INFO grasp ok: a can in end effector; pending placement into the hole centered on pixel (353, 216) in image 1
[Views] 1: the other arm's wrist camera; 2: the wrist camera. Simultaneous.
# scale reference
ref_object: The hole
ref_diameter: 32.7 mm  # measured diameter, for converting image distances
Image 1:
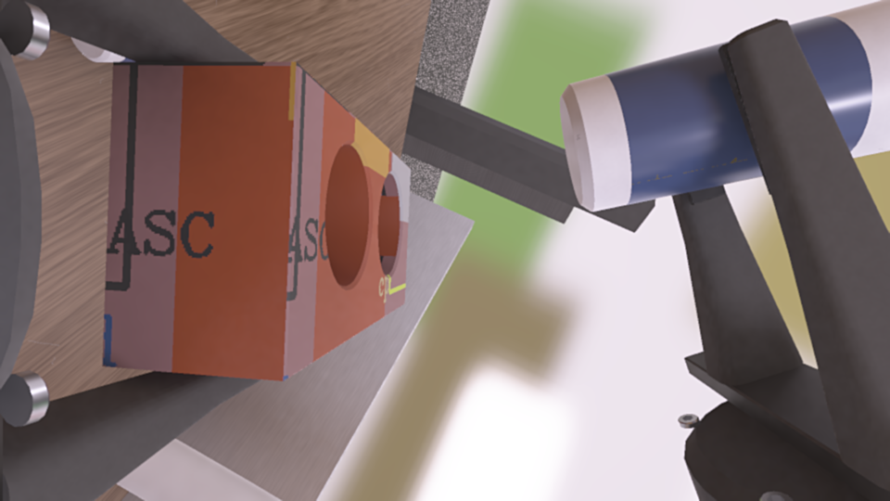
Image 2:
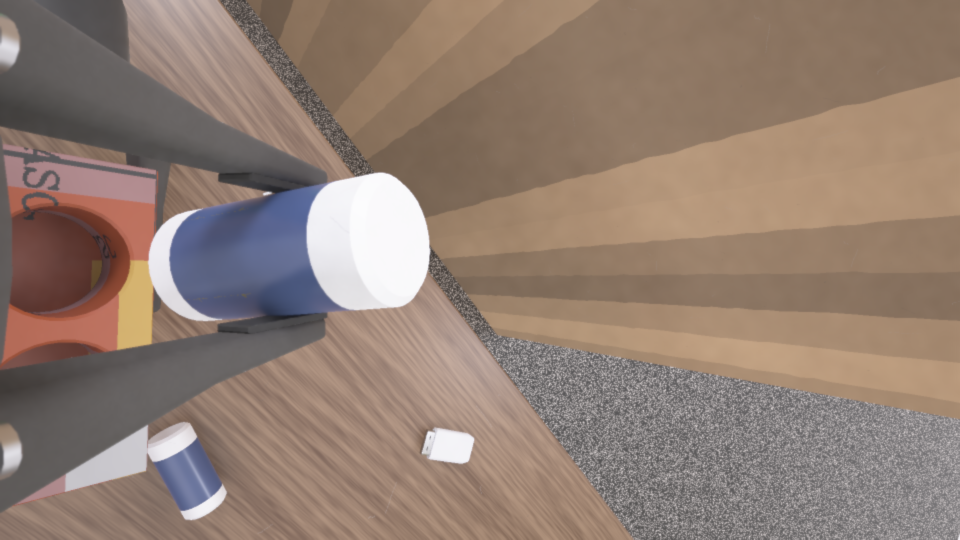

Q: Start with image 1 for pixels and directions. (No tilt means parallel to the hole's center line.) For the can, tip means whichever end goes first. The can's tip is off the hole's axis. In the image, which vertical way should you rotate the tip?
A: Up
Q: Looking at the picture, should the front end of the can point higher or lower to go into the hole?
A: higher
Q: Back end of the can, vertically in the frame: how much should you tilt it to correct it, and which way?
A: 15°, down
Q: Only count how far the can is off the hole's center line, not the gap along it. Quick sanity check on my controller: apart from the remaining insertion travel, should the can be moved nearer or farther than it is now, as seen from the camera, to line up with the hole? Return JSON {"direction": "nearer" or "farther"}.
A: {"direction": "nearer"}
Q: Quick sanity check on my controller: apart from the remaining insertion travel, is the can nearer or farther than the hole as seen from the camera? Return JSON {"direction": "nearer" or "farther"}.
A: {"direction": "farther"}
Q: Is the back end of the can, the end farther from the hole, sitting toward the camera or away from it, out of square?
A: Toward the camera
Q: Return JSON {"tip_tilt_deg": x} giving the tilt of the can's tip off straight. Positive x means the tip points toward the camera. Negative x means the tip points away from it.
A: {"tip_tilt_deg": -4}
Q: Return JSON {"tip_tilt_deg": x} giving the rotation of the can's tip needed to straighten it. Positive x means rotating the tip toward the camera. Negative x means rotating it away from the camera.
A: {"tip_tilt_deg": 4}
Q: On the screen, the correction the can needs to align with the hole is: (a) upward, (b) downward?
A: (b) downward
